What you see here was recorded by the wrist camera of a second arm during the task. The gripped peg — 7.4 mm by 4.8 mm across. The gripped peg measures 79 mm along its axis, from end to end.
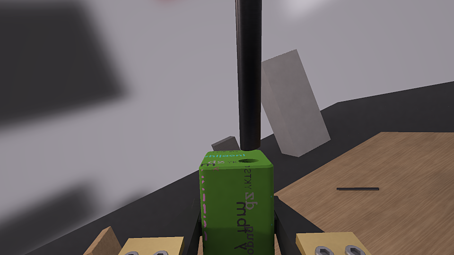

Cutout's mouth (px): [248, 160]
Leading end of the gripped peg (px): [250, 147]
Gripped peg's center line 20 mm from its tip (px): [249, 86]
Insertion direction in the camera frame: [0.03, 1.00, 0.08]
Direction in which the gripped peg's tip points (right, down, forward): [0.05, 0.94, 0.34]
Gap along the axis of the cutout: 8 mm
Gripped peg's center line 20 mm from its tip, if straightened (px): [248, 86]
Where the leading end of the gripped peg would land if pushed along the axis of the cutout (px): [251, 170]
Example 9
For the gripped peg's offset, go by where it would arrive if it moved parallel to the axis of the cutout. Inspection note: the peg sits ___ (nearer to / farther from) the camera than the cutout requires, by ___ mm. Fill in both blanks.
Nearer to, 13 mm
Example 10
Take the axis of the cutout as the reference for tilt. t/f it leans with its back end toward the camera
true
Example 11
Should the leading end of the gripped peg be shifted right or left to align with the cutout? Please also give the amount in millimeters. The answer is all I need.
1 mm left
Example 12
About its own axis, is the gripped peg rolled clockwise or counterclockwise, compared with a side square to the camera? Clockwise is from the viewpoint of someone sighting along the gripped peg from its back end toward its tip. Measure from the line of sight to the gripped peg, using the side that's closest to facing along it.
Counterclockwise
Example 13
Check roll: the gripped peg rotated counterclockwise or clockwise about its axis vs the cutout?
Counterclockwise
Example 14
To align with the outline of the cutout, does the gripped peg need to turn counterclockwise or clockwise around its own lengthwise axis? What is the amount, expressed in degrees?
25° clockwise
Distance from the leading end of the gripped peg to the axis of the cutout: 13 mm
